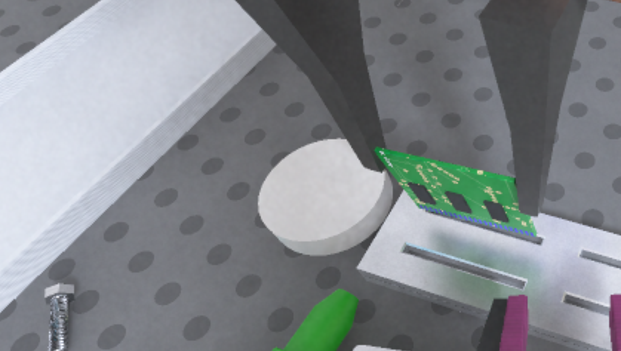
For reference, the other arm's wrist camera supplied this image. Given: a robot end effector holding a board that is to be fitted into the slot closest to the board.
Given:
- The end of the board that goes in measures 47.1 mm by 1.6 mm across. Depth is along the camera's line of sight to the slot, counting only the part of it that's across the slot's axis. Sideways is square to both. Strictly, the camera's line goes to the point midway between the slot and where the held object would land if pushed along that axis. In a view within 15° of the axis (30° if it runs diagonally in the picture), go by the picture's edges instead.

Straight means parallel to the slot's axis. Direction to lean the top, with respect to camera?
Away from the camera.

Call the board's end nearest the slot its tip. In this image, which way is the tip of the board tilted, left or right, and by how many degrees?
Right, 6 degrees

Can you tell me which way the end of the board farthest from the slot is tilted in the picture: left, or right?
Left

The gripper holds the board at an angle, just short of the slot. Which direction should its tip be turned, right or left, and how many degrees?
Left, 6 degrees

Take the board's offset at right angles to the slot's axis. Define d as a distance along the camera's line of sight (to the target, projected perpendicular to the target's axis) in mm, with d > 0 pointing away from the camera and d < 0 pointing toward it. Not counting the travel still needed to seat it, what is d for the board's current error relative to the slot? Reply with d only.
-3.8

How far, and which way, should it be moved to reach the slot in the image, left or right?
2.0 mm right
